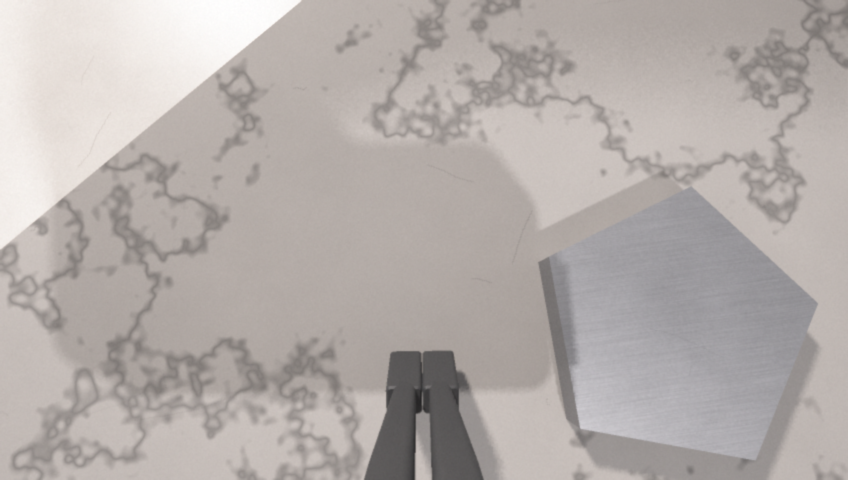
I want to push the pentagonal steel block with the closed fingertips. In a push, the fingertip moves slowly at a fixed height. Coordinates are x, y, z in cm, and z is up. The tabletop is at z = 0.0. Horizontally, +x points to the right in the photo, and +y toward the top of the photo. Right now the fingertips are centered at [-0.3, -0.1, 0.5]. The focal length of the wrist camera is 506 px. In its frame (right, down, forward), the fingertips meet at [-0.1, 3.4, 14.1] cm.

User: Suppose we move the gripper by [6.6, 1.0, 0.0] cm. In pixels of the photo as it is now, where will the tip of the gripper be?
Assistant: [656, 325]

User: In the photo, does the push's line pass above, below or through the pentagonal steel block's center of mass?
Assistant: Through it

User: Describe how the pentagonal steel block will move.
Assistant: It slides along with almost no turn.

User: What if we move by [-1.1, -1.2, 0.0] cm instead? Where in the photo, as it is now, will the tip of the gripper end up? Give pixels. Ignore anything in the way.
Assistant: [382, 406]

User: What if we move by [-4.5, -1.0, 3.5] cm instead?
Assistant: [204, 427]
